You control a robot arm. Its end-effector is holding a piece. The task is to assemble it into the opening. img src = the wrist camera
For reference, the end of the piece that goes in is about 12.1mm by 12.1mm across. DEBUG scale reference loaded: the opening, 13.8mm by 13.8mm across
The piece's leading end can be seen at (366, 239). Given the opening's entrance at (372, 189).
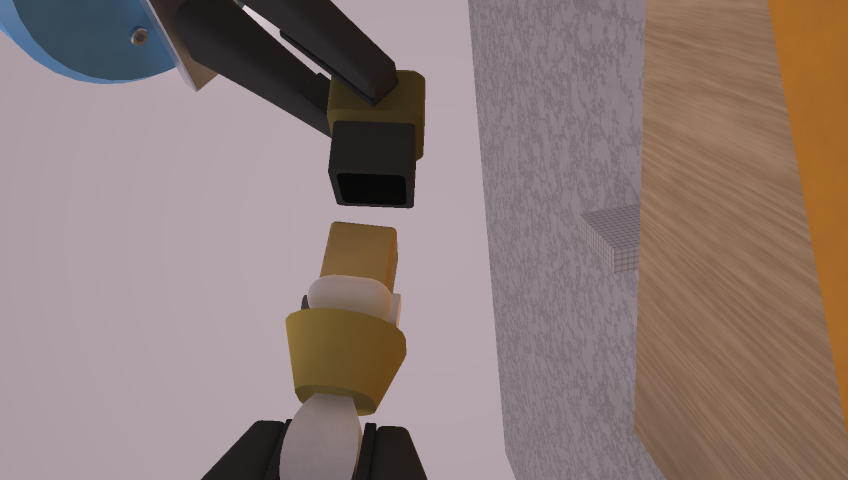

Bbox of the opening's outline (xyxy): [335, 172, 406, 205]
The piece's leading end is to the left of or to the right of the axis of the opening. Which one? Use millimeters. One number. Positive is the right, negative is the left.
-0.5
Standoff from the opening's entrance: 13.9 mm
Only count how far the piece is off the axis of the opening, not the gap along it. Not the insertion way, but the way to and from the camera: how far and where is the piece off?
6.6 mm too close to the camera
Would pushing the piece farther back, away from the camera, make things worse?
No
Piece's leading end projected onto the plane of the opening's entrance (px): (371, 174)
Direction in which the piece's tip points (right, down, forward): [0.12, -0.86, 0.49]
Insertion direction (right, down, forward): [0.04, -0.92, 0.38]
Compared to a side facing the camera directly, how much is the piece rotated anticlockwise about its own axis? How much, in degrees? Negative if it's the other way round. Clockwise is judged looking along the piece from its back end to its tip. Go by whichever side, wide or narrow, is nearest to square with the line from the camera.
9
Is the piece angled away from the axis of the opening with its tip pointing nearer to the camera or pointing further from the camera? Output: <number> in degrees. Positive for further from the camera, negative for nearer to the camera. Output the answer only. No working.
7
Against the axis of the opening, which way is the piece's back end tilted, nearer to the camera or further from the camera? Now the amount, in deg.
Nearer, 7 degrees
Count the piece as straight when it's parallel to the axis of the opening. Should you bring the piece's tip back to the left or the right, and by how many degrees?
The left, 5°
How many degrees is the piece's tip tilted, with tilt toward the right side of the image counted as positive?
5°
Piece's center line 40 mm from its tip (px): (325, 457)
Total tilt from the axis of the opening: 9 degrees
